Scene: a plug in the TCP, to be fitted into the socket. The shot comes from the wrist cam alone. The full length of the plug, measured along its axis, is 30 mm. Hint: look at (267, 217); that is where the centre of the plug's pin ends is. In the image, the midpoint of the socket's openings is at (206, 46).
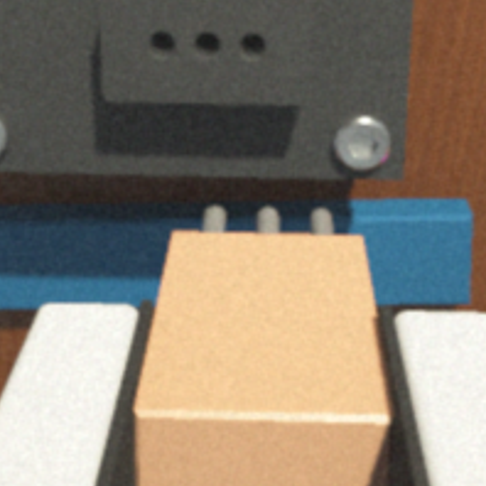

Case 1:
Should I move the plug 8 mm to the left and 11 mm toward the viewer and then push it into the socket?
Yes. It's already straight, so go ahead.
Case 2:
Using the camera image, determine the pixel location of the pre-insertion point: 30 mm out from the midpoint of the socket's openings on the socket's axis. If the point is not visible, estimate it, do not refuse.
(177, 165)
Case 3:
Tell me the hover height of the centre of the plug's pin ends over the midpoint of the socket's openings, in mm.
17
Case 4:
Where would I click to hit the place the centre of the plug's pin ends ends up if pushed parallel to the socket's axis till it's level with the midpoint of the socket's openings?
(269, 142)
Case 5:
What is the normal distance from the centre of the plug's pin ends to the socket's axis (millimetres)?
14
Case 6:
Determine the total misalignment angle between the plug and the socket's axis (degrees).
0
